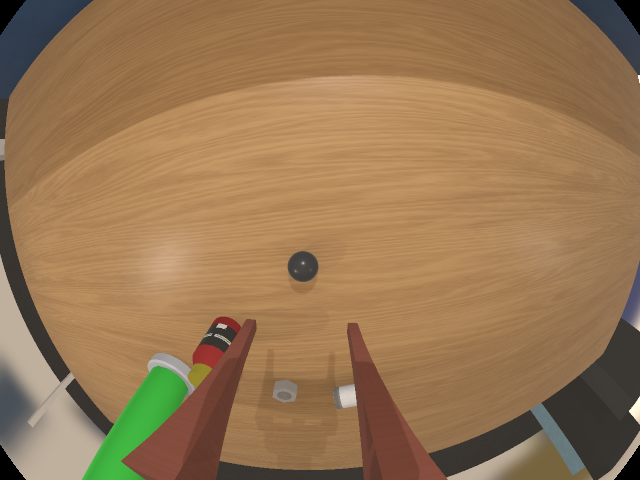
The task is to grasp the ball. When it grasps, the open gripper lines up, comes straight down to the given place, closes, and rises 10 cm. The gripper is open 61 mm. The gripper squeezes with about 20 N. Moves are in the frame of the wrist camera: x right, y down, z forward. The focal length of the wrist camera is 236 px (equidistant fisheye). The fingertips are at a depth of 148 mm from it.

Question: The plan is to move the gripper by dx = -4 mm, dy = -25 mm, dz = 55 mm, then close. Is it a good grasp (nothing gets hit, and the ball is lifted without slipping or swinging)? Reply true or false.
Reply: false

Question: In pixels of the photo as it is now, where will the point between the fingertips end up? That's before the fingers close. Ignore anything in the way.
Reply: (300, 277)

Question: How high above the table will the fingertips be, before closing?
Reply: 36 mm

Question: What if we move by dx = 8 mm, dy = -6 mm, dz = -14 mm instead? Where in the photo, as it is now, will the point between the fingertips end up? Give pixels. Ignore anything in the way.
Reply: (312, 324)

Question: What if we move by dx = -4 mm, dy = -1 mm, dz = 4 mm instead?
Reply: (296, 322)

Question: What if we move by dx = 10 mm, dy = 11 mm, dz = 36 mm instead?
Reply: (317, 323)

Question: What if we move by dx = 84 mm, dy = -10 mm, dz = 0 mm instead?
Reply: (423, 308)
